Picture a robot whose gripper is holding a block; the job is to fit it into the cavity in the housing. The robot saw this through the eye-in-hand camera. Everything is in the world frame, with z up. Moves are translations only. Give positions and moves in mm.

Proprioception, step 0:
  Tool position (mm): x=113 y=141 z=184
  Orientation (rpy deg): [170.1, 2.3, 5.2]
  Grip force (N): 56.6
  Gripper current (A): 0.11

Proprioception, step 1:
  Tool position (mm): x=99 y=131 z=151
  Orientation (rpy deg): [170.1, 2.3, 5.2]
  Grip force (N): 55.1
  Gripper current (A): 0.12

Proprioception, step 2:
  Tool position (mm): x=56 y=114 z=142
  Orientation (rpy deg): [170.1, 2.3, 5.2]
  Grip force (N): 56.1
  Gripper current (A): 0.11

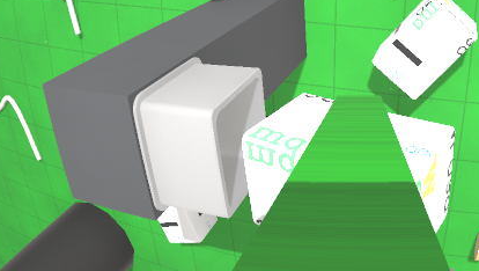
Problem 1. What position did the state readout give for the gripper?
x=56 y=114 z=142
